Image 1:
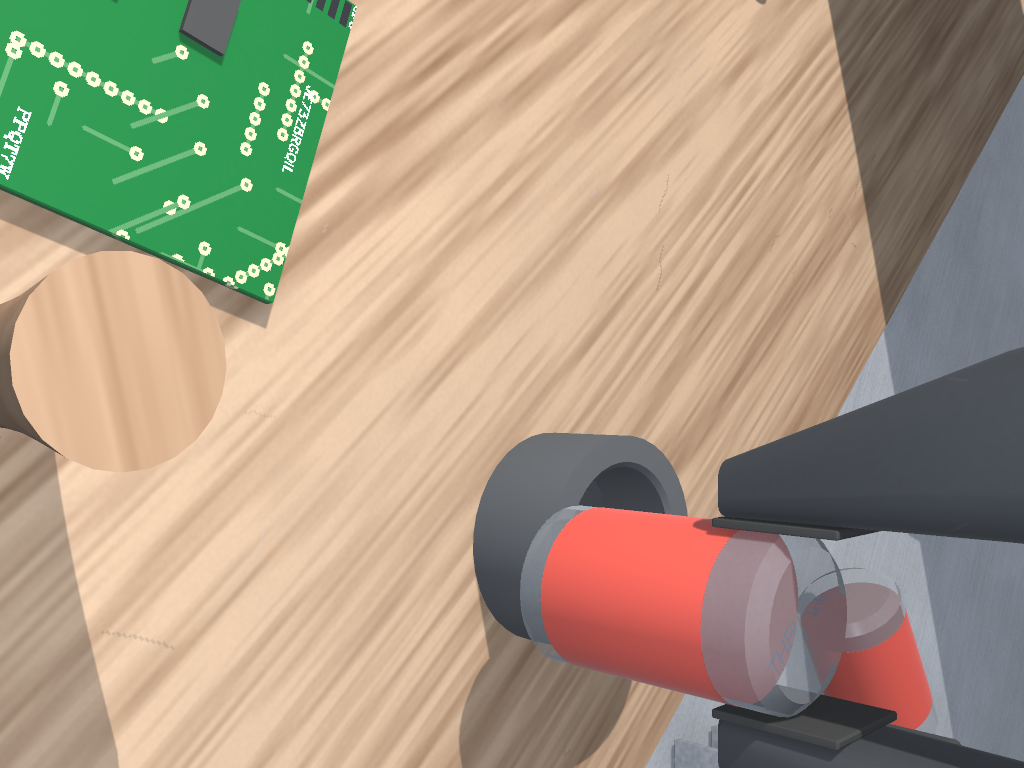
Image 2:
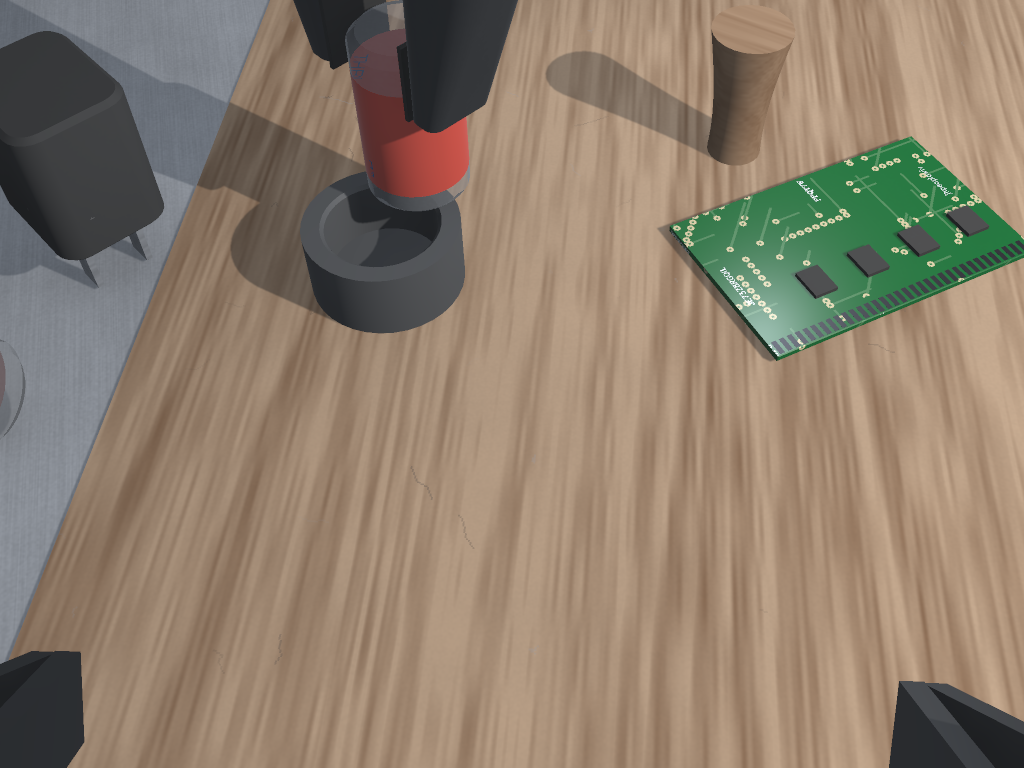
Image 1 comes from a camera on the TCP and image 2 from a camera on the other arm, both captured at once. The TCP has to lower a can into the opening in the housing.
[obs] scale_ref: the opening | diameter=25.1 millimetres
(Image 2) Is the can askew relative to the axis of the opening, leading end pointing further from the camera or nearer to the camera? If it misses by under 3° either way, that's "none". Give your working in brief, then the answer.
If it were straight, the can would be seen about 49° from end-on
It's seen about 49° from end-on
Its back end leans 49 - 49 = 0°
=> none
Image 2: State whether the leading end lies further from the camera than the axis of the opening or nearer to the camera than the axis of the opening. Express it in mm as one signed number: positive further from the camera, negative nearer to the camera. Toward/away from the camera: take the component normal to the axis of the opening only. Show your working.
Image 2: leading end at (419, 182), opening at (380, 222)
Image 1: leading end at (564, 581), opening at (624, 545)
Let g be the gap along the axis, d the offset away from image 2's camera, and s the offset to the right in image 2
s ≈ 9.8 mm
In image 2 it looks 7.6 mm out along the axis: 0.73 g + 0.68 d - 0.02 s = 7.6
In image 1 it looks -8.2 mm out along the axis: 0.79 g - 0.25 d - 0.57 s = -8.2
Solving: g = 0.2 mm, d = 11.2 mm
=> 11.2
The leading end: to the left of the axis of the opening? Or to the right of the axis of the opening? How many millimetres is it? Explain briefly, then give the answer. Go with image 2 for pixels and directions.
Leading end at (419, 182), opening at (380, 222)
Gap along the axis ≈ 0.2 mm
Pushed straight in, it lands at (419, 183)
Its miss has a component of 44.3 px to the right
Scale that way ≈ 4.53 px/mm
Offset = 44.3 / 4.53 = 9.8 mm
=> Right, 9.8 mm
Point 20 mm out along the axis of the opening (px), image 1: (732, 560)
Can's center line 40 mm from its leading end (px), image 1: (808, 624)
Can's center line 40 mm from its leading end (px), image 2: (401, 28)
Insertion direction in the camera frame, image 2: [0.02, 0.62, 0.79]
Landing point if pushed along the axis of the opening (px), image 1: (563, 581)
